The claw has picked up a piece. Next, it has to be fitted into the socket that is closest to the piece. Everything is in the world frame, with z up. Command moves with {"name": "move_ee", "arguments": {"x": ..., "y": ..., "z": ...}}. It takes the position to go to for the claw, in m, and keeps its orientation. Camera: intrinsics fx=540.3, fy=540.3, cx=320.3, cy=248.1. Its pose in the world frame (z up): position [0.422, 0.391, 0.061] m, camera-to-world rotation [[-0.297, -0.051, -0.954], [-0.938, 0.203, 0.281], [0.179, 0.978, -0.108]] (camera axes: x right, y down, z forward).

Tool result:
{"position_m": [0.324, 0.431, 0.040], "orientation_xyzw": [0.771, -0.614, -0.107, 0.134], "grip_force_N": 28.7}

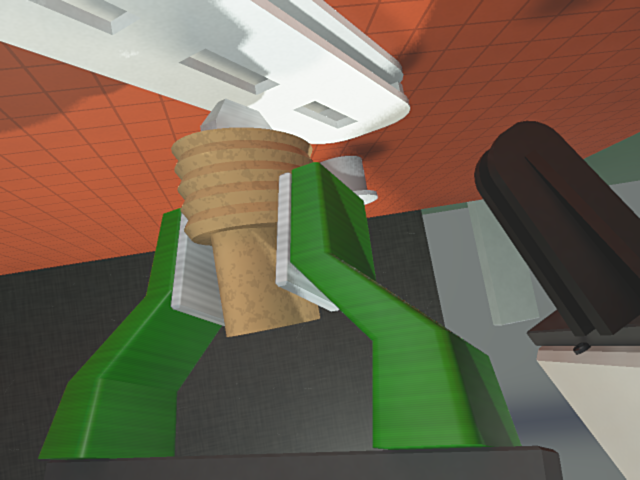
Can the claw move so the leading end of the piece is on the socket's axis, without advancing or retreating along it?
{"name": "move_ee", "arguments": {"x": 0.324, "y": 0.431, "z": 0.040}}
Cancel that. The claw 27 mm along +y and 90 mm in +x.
{"name": "move_ee", "arguments": {"x": 0.414, "y": 0.458, "z": 0.040}}
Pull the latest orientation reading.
[0.771, -0.614, -0.107, 0.134]
